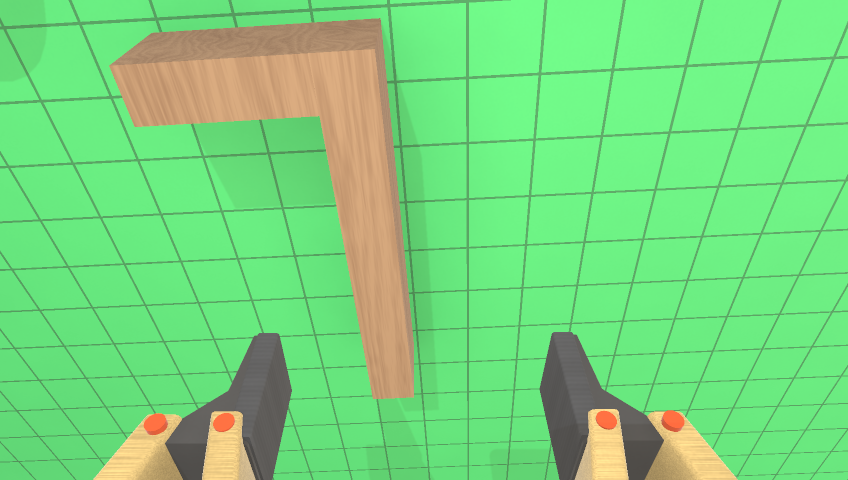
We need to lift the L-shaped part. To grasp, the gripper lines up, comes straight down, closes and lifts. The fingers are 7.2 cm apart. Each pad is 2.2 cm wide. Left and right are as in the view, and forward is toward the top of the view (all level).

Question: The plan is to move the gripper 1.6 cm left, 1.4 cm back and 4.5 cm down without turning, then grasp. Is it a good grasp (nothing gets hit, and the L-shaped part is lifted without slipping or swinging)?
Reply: Yes

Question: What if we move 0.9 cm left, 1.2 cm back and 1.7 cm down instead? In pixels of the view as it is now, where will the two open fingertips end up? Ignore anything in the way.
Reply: (274, 346) and (501, 345)

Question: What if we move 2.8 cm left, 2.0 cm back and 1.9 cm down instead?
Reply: (221, 357) and (440, 356)

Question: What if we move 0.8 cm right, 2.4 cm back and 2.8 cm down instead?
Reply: (335, 343) and (541, 342)

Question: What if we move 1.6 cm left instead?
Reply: (229, 363) and (488, 362)

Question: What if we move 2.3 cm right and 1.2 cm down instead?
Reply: (373, 330) and (615, 329)

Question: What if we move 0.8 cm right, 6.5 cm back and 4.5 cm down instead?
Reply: (351, 379) and (523, 379)
